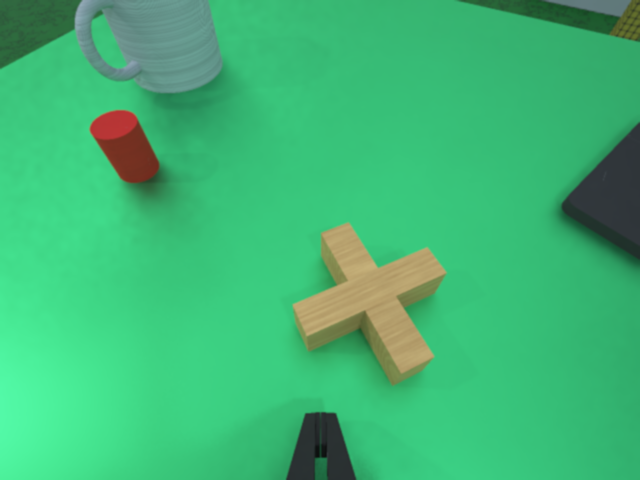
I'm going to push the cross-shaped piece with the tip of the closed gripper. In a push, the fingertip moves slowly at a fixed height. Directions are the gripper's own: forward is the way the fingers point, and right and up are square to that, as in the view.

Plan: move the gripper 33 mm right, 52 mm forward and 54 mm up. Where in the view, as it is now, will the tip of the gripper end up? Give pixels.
[378, 272]

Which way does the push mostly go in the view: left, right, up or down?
up

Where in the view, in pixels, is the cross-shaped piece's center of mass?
[369, 298]

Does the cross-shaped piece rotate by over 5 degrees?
No.

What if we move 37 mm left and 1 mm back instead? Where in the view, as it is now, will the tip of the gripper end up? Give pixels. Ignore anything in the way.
[237, 419]

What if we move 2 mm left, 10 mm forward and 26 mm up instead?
[316, 354]
